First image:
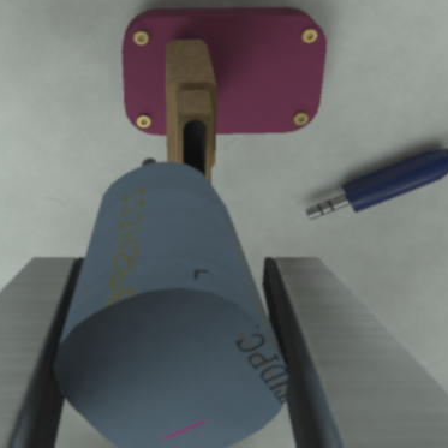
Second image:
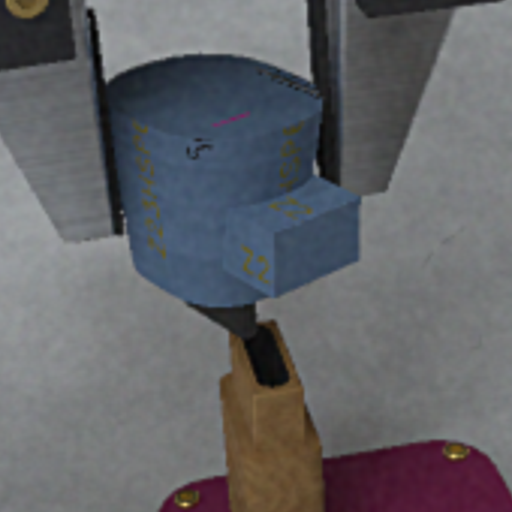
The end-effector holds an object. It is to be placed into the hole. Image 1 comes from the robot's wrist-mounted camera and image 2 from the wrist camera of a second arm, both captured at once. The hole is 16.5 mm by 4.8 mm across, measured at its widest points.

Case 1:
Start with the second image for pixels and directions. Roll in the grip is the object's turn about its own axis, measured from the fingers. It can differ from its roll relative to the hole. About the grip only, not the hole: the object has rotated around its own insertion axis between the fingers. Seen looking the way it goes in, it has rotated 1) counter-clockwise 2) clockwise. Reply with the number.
1
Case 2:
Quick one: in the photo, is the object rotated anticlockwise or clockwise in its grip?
It's rotated anticlockwise in its grip.
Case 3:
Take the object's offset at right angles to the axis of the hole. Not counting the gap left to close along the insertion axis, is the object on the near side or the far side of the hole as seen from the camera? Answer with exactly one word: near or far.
near
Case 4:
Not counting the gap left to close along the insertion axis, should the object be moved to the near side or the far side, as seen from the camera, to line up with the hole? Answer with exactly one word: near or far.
far
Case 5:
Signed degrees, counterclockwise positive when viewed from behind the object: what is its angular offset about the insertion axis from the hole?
+29
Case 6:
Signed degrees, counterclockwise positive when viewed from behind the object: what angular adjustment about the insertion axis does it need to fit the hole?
-29
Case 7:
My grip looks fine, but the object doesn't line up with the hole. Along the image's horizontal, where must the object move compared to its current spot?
To the right of it.
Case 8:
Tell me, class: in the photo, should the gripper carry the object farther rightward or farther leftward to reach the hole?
It should carry it farther rightward.
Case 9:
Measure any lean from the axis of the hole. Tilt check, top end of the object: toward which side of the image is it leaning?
Right
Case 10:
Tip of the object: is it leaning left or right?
Left.
